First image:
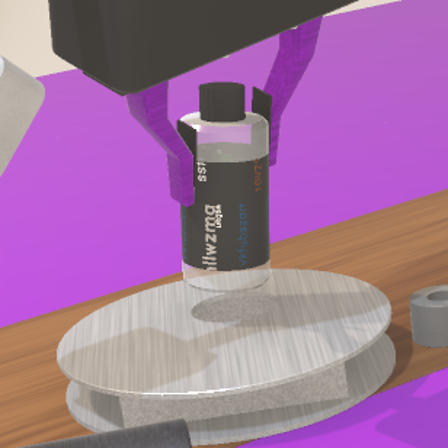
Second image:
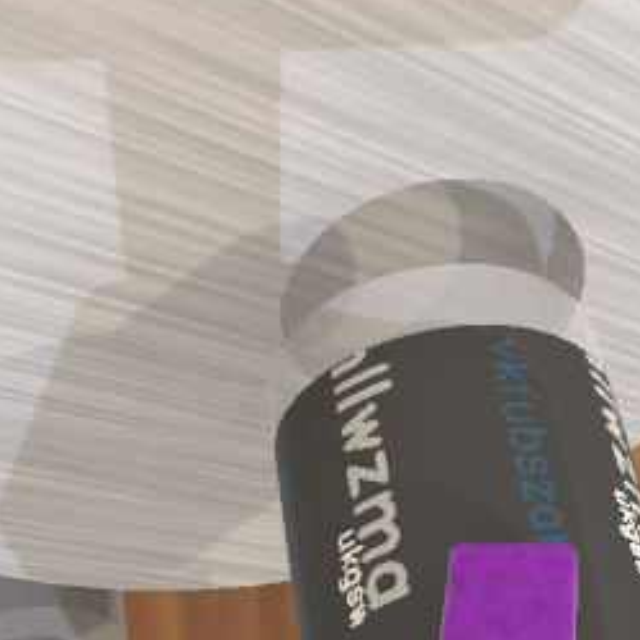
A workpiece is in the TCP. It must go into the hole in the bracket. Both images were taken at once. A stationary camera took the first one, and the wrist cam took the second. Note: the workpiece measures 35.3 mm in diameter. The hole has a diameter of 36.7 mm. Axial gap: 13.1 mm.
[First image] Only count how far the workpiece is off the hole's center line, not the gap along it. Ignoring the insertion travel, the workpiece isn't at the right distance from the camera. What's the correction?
Move it farther from the camera.
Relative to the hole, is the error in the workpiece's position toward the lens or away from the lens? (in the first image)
Toward the lens
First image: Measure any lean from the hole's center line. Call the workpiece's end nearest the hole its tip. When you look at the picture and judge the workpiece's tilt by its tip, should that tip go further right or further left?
The tip should go further right.
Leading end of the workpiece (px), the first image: (226, 281)
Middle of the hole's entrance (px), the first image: (234, 306)
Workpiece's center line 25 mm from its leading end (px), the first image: (225, 220)
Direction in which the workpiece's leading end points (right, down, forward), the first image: [-0.01, 0.88, 0.48]
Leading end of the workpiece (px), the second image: (432, 359)
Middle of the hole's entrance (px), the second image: (437, 302)
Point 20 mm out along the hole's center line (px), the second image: (482, 426)
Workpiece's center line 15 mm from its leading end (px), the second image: (457, 474)
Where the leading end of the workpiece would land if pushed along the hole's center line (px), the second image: (404, 279)
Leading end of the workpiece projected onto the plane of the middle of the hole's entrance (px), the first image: (231, 311)
